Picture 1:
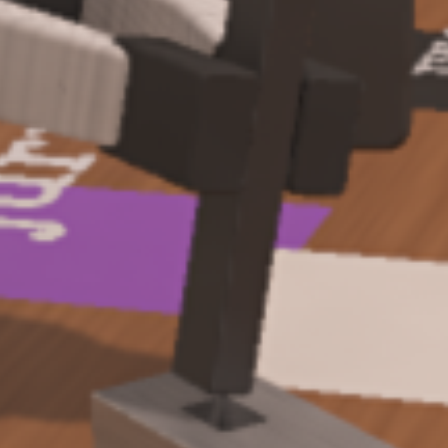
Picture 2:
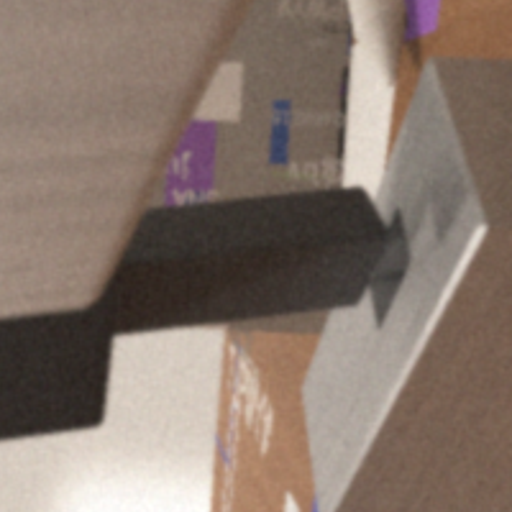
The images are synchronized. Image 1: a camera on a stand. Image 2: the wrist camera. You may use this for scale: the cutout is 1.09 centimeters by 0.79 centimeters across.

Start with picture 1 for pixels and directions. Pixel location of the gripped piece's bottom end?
(210, 385)
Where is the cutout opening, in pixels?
(224, 414)
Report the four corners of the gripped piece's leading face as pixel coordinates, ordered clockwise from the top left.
(174, 376), (210, 376), (247, 395), (210, 395)
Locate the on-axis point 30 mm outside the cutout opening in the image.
(217, 206)
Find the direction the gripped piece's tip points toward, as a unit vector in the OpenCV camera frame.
[-0.13, 0.98, 0.14]
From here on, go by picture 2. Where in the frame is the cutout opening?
(388, 269)
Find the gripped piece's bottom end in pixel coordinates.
(365, 246)
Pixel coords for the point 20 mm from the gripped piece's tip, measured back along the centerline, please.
(168, 269)
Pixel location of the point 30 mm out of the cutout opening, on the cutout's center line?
(91, 256)
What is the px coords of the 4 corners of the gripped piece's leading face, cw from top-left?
(368, 191), (391, 235), (362, 298), (341, 255)
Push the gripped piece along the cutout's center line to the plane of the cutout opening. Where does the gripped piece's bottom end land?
(397, 247)
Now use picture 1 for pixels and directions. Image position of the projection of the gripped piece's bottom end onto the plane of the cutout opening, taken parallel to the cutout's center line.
(211, 407)
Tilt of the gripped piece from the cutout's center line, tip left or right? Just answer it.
Left
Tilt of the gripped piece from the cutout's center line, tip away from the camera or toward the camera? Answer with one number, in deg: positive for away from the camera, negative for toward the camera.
-8
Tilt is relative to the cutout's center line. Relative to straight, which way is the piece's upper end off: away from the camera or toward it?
Its upper end is off away from the camera.
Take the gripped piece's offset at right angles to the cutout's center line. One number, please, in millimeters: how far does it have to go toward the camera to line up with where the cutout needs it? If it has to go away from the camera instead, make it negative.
+3 mm
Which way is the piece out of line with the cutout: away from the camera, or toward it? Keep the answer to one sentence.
It is out of line away from the camera.
